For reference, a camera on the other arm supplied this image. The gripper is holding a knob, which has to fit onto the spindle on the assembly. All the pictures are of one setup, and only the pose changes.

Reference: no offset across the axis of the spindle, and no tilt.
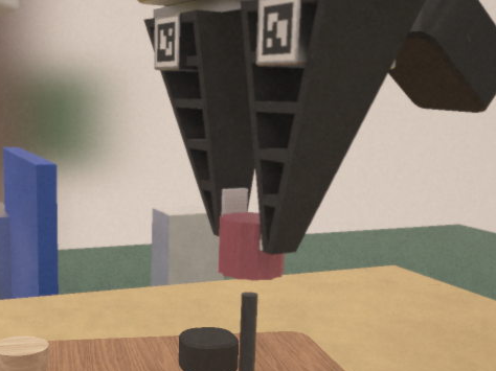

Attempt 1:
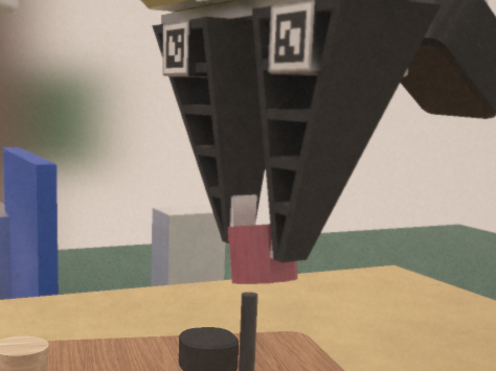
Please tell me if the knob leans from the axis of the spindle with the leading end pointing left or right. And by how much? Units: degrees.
Right, 7°
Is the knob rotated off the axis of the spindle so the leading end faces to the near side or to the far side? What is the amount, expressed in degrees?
Near side, 10°
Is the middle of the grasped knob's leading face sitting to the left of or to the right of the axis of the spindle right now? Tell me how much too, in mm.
Right, 4.5 mm
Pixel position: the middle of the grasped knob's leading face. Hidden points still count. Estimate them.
(264, 280)
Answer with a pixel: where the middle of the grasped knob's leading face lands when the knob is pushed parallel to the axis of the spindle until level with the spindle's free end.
(264, 297)
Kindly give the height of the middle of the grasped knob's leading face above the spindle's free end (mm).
5.4 mm

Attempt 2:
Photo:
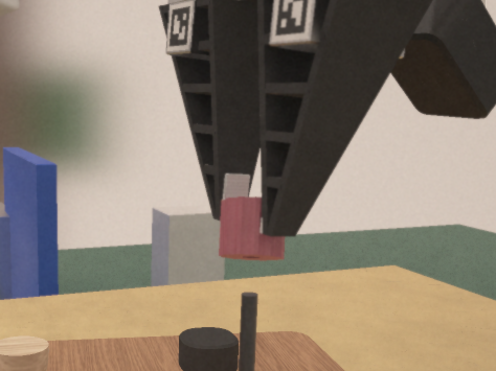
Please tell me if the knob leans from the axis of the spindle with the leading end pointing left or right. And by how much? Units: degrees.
0°
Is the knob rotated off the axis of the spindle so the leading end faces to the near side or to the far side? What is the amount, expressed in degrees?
Near side, 18°
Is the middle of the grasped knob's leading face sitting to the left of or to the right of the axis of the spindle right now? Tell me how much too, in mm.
0.0 mm
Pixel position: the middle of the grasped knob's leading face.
(251, 257)
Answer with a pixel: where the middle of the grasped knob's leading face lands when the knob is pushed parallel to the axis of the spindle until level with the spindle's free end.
(249, 294)
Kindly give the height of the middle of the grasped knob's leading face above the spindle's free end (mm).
11.9 mm

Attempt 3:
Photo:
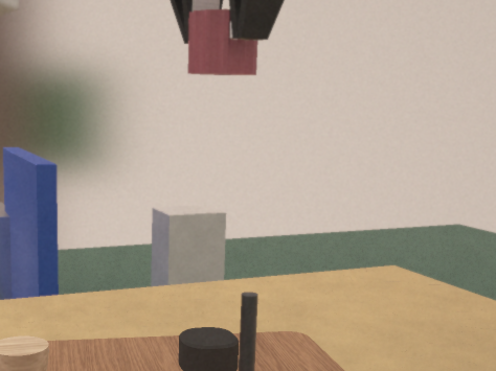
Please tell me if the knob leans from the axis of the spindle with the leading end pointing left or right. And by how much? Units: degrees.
0°
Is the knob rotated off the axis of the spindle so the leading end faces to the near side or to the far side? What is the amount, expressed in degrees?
0°
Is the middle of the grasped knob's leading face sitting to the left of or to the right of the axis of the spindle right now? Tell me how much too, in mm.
Left, 11.0 mm
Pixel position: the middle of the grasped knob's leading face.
(222, 74)
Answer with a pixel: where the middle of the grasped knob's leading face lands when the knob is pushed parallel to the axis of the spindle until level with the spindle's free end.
(215, 292)
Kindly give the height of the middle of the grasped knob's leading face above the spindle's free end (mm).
67.6 mm

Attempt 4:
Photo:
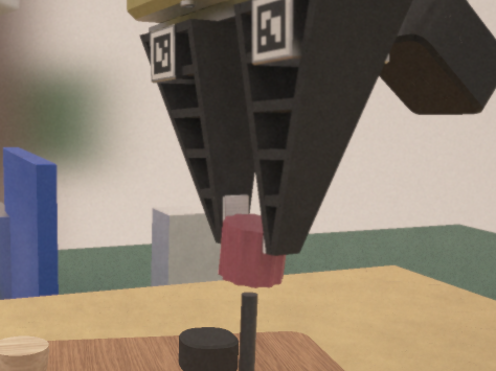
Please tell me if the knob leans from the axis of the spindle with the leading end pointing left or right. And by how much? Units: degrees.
Left, 4°
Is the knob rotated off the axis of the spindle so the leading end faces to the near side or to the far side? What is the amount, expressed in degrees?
Far side, 6°
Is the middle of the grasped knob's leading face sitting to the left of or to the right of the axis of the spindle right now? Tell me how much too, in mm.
0.0 mm
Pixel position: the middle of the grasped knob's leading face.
(250, 276)
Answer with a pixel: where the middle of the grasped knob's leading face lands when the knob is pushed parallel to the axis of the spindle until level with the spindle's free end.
(249, 294)
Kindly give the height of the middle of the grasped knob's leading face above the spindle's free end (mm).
5.9 mm

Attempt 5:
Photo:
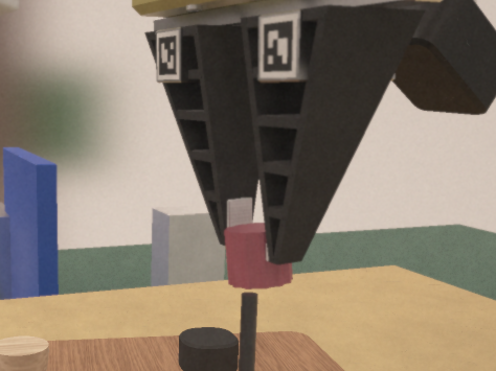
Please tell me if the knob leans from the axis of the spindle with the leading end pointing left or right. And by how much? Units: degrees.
Right, 6°
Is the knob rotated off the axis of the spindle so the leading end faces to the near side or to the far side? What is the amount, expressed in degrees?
Near side, 2°
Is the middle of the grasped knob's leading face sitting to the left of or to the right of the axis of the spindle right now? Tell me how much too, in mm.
Right, 3.2 mm
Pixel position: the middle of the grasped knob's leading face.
(260, 281)
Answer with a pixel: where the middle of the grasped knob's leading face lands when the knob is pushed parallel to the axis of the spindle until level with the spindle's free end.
(260, 292)
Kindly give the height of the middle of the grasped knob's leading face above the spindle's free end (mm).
3.6 mm

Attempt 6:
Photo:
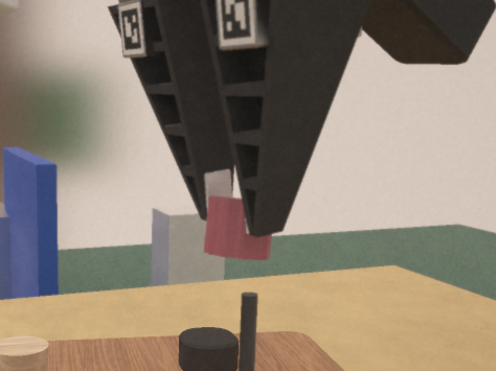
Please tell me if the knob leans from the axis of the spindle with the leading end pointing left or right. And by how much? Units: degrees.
Left, 4°
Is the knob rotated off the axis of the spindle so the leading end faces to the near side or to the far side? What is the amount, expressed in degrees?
Near side, 7°
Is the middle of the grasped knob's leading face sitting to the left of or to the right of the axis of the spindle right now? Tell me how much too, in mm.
Left, 4.7 mm
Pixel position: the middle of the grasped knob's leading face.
(236, 255)
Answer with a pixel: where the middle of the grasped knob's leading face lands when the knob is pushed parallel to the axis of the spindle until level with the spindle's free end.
(234, 296)
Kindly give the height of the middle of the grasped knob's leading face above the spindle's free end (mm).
13.0 mm

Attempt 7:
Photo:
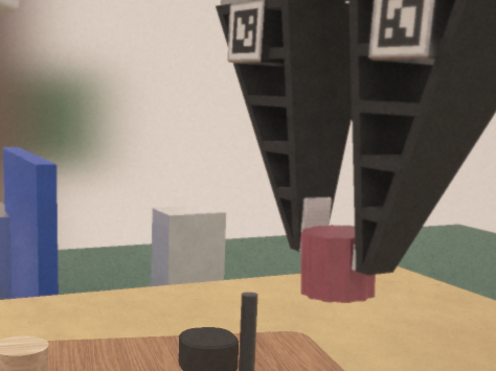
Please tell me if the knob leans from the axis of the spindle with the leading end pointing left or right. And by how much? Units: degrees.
Right, 2°
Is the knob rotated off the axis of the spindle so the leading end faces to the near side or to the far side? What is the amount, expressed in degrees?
0°
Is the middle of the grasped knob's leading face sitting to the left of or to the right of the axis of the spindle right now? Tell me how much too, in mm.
Right, 25.6 mm
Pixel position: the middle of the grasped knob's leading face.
(337, 292)
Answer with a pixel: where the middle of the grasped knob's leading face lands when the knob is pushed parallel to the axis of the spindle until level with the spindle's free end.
(335, 320)
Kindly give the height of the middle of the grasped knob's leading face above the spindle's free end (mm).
8.0 mm
